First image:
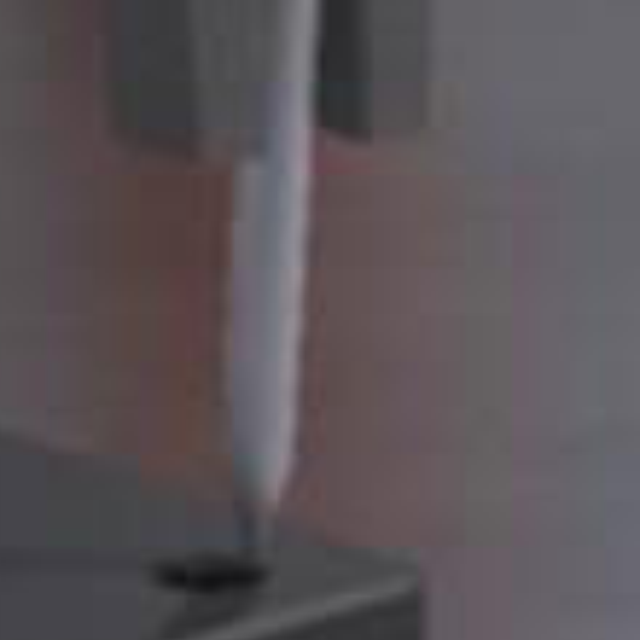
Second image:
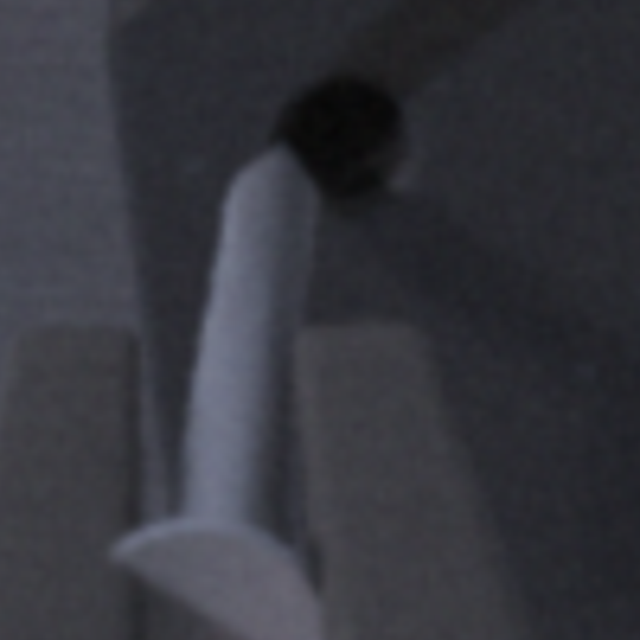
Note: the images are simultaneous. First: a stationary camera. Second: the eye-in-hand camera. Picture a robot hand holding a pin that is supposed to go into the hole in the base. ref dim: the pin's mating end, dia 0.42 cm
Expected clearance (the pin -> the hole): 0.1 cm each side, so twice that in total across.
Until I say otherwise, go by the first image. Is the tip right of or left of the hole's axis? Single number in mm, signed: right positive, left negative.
3
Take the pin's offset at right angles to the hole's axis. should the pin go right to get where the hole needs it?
no
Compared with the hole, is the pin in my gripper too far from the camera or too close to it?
It's too far from the camera.
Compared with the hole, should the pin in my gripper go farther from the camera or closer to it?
It should go closer to the camera.
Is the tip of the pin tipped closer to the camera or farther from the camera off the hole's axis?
closer
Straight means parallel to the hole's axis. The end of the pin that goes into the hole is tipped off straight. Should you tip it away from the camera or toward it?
away
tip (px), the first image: [250, 560]
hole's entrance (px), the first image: [207, 572]
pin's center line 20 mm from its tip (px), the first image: [268, 243]
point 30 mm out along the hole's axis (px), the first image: [188, 92]
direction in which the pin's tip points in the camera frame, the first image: [-0.13, 0.93, 0.34]
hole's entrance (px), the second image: [347, 145]
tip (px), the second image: [282, 150]
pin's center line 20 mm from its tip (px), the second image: [253, 325]
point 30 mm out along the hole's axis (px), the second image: [394, 423]
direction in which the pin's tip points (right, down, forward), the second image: [0.12, -0.48, 0.87]
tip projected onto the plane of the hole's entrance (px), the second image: [281, 148]
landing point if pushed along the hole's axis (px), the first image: [250, 562]
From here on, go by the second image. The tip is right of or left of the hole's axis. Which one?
left
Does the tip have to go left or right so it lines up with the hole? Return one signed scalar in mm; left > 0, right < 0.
-3
